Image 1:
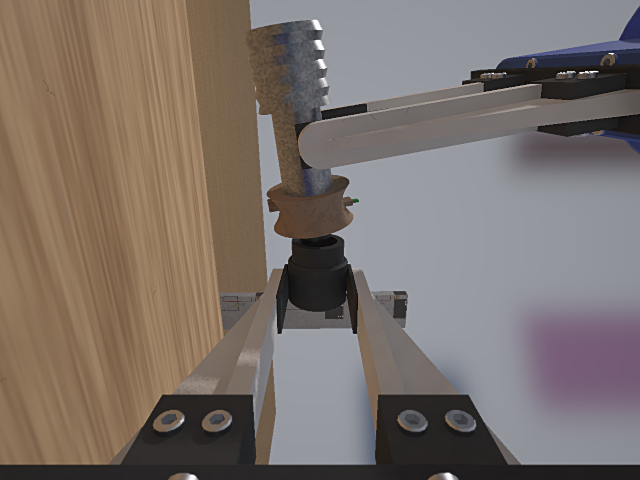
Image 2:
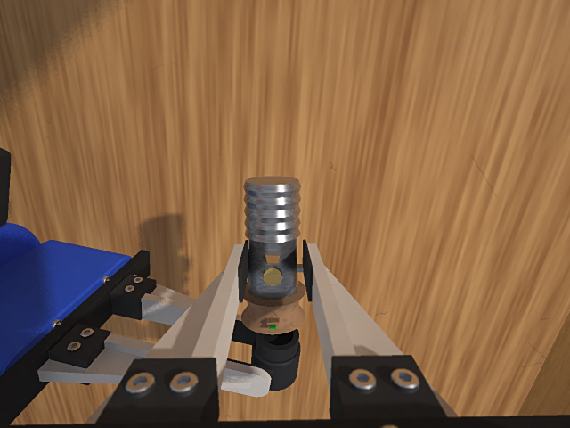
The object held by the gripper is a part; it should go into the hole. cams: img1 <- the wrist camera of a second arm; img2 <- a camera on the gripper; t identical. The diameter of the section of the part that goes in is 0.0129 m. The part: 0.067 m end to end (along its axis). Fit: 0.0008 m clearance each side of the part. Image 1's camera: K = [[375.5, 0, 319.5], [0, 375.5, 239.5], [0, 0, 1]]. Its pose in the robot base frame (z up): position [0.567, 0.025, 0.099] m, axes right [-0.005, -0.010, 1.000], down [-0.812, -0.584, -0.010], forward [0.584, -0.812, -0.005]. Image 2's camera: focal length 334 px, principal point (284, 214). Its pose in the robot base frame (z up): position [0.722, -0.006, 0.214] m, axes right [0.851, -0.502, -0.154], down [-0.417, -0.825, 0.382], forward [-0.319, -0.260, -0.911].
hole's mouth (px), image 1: (318, 240)
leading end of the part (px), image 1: (315, 236)
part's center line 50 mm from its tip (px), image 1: (292, 89)
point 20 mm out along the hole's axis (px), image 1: (318, 187)
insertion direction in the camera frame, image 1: [-0.01, 0.95, 0.32]
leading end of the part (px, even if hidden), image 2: (273, 326)
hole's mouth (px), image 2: (277, 333)
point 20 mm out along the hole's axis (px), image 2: (281, 297)
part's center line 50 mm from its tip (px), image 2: (272, 220)
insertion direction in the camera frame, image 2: [-0.09, 0.90, 0.42]
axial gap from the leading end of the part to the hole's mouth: 2.4 mm
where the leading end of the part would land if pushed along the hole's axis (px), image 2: (273, 331)
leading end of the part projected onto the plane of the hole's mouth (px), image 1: (315, 242)
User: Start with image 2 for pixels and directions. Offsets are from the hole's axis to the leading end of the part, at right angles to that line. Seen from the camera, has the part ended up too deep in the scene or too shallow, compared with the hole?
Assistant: Too deep
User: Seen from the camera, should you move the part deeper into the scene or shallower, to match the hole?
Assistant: Shallower
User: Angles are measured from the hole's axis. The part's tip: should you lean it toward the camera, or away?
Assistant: away
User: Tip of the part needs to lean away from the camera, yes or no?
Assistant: Yes
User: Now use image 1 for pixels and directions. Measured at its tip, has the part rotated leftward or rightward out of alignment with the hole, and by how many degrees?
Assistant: Rightward, 8.7°
